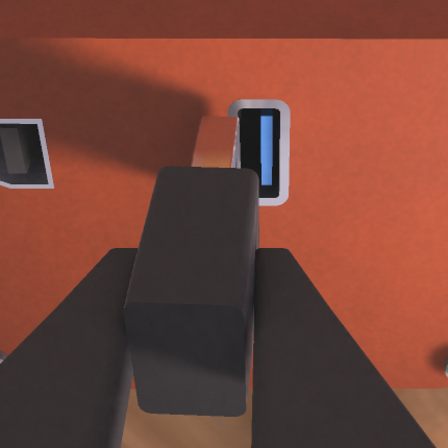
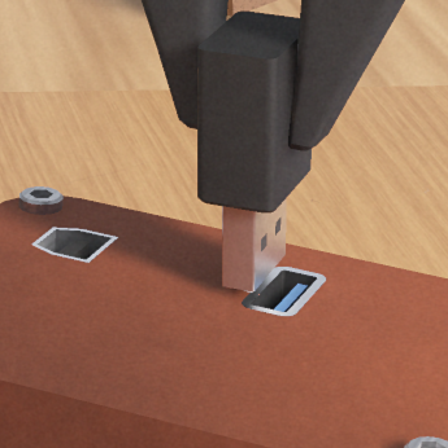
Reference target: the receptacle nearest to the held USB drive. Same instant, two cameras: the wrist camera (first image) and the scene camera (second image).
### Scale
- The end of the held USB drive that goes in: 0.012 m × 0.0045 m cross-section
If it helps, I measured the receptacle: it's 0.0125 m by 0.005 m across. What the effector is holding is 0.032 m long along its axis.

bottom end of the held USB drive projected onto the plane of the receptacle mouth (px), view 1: (222, 151)
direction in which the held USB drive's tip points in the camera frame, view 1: [0.04, -0.65, 0.76]
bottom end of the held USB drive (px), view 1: (221, 158)
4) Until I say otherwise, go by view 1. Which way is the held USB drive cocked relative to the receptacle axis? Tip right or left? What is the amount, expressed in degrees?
3 deg right
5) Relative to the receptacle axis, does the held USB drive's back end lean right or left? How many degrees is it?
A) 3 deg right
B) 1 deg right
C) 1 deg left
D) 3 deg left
D
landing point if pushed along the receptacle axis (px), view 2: (253, 282)
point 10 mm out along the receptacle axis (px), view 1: (258, 200)
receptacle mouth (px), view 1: (259, 154)
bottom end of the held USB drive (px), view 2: (254, 271)
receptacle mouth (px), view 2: (284, 291)
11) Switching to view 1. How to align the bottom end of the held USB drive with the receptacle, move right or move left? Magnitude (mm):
4.5 mm right
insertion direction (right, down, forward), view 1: [-0.01, -0.60, 0.80]
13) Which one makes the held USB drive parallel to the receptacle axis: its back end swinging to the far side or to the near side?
near side
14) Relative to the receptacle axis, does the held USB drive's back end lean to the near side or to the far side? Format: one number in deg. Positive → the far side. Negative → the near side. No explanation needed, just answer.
4
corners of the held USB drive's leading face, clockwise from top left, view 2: (254, 249), (286, 255), (254, 293), (221, 287)
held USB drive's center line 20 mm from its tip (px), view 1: (203, 270)
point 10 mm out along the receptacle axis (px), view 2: (291, 219)
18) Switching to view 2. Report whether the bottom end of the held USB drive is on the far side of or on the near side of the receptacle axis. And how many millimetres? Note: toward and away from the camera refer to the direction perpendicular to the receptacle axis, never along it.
1.8 mm to the far side
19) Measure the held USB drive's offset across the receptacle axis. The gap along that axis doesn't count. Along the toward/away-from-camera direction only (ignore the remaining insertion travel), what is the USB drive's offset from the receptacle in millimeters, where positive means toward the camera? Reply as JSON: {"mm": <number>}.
{"mm": -1.8}
